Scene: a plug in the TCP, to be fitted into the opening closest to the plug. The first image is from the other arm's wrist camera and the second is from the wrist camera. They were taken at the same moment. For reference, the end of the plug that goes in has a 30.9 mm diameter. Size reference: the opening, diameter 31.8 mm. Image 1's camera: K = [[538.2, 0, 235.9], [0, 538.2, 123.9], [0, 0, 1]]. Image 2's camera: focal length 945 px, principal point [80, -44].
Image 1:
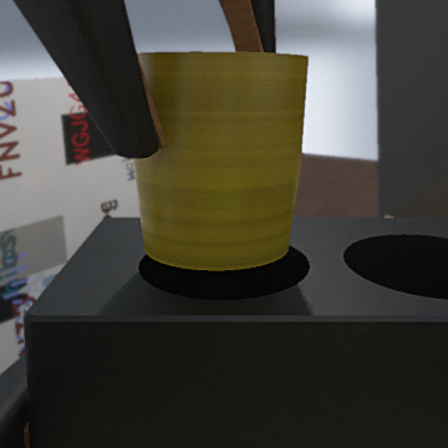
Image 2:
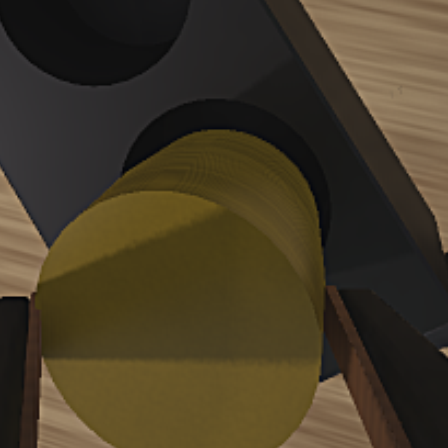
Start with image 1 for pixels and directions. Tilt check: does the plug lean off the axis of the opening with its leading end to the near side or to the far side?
near side
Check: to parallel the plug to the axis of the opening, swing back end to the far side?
no
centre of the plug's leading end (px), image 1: [216, 245]
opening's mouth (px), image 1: [224, 262]
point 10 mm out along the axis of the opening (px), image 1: [224, 210]
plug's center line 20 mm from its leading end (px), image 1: [217, 138]
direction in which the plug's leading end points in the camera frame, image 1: [-0.01, 1.00, 0.08]
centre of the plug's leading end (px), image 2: [225, 218]
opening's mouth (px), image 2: [221, 203]
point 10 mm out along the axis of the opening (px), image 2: [212, 227]
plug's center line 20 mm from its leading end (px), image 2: [198, 276]
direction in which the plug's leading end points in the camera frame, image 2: [0.32, -0.11, 0.94]
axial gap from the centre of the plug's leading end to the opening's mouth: 3.3 mm
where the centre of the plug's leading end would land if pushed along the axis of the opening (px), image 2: [228, 210]
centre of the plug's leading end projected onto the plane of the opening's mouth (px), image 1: [216, 262]
